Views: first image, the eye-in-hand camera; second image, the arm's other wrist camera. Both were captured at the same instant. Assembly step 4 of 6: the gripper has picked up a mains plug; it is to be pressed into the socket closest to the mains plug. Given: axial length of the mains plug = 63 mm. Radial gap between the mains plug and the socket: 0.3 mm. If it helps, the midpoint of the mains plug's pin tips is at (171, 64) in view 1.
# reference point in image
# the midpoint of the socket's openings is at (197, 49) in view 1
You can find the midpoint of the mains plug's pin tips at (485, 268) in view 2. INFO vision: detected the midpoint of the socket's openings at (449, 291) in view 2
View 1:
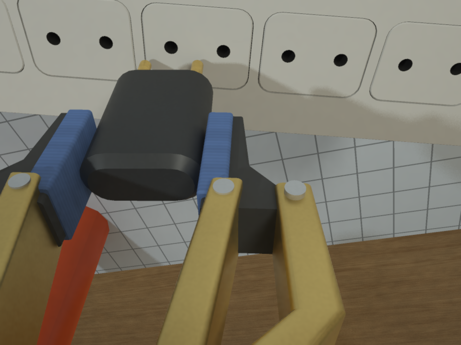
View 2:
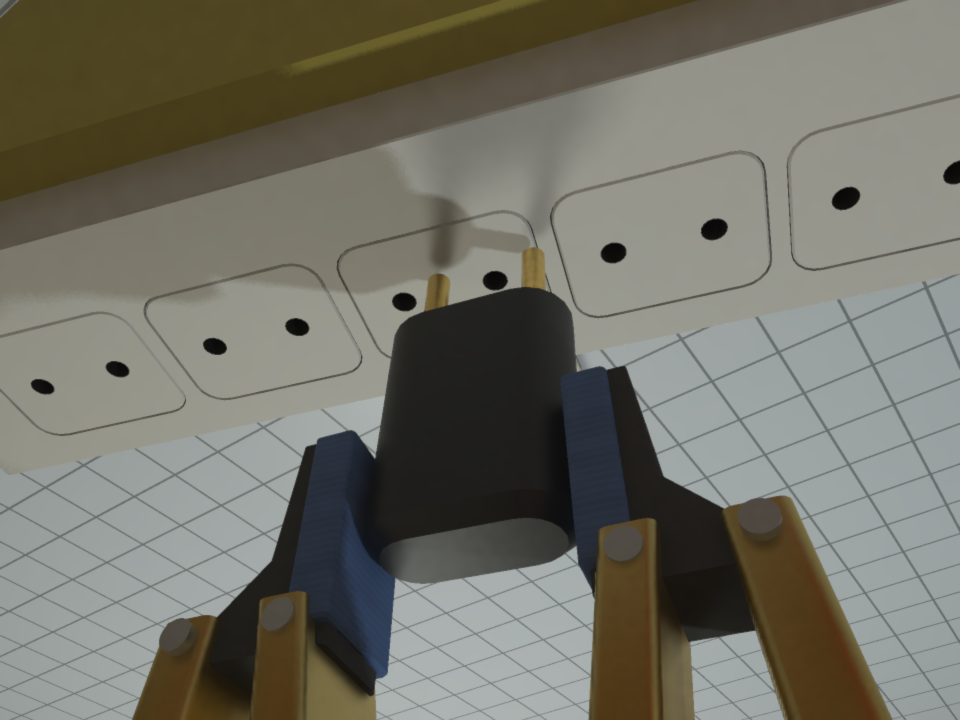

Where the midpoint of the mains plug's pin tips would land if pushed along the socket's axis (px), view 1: (172, 61)

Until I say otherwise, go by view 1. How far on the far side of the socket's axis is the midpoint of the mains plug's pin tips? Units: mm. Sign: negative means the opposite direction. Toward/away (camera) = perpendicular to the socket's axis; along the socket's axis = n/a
7.7

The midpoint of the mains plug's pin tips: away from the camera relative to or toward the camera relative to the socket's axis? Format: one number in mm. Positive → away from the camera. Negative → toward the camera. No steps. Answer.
7.7
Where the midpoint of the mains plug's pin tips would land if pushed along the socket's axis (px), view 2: (485, 259)

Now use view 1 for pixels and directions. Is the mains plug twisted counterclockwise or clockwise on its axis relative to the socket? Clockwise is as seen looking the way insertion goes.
Counterclockwise

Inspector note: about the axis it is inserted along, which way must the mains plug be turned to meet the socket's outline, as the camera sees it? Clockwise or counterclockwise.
clockwise
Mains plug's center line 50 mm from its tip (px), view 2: (475, 476)

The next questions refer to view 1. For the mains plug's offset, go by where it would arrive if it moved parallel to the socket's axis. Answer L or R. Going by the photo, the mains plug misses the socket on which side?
L

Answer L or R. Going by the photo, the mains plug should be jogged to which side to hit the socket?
R
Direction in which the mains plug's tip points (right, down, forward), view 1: [0.01, -0.68, 0.74]
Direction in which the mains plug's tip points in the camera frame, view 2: [0.03, -0.69, 0.72]
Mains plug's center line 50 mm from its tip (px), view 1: (149, 152)
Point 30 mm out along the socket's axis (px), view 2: (444, 400)
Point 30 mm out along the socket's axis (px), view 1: (186, 93)
